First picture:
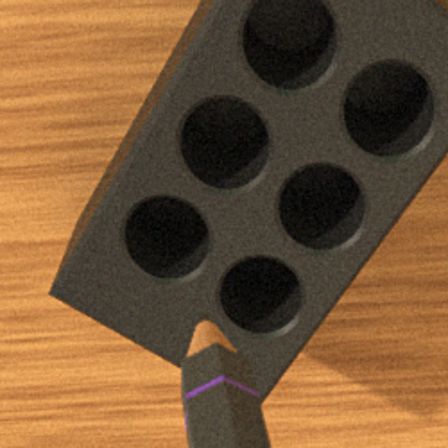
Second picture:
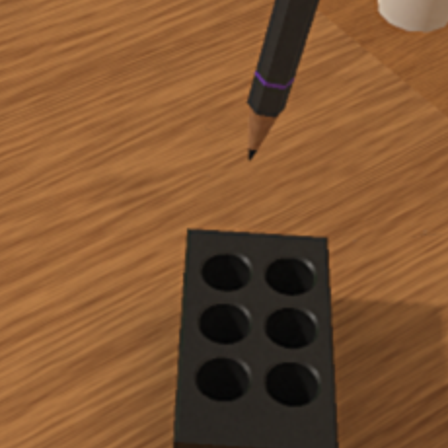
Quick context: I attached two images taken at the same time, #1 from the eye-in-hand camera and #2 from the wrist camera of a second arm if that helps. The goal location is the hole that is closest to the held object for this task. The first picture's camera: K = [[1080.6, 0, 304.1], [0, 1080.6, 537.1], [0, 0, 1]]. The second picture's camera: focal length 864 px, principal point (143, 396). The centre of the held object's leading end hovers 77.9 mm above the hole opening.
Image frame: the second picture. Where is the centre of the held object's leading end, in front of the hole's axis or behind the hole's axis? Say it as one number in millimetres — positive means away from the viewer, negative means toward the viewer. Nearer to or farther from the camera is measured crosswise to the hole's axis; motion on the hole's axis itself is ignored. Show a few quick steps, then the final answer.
The second picture: leading end at (249, 159), hole at (224, 321)
The first picture: leading end at (203, 316), hole at (224, 146)
Let g be the gap along the axis, d the offset away from the second picture's camera, and s the offset to the right in the second picture
s ≈ 0.0 mm
In the second picture it looks 46.6 mm out along the axis: 0.6 g + 0.8 d = 46.6
In the first picture it looks 23.7 mm out along the axis: 0.31 g - 0.83 d + 0.47 s = 23.7
Solving: g = 77.3 mm, d = 0.3 mm
Answer: +0.3
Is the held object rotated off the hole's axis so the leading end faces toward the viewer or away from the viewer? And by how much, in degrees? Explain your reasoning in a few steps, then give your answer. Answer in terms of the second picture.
Leading end at (249, 159)
30 mm back along its center line: (277, 66)
If it were straight, that would be at (263, 70)
The difference has a component of 6.3 px away from the viewer
At about 2.55 px/mm, that's 6.3 / 2.55 = 2.5 mm
Its back end leans asin(2.5 / 30) = 5° that way, so its leading end points toward the viewer
Answer: 5° toward
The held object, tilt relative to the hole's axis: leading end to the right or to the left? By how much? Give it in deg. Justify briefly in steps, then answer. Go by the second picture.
Leading end at (249, 159)
30 mm back along its center line: (277, 66)
If it were straight, that would be at (263, 70)
The difference has a component of 13.3 px to the right
At about 3.92 px/mm, that's 13.3 / 3.92 = 3.4 mm
Its back end leans asin(3.4 / 30) = 7° that way, so its leading end points to the left
Answer: 7° left
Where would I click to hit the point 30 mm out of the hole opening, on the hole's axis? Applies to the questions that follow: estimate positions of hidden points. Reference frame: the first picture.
(218, 199)
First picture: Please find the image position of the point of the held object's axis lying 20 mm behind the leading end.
(216, 384)
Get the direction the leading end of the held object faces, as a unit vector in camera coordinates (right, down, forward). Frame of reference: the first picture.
[-0.16, -0.61, 0.78]
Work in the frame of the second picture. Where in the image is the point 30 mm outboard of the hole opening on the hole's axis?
(232, 268)
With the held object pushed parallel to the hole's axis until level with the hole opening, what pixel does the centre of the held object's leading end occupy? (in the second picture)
(224, 321)
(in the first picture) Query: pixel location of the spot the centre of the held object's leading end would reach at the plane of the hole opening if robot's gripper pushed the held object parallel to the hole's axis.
(224, 146)
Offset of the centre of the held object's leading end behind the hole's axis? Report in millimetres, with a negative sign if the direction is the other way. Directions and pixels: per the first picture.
0.0
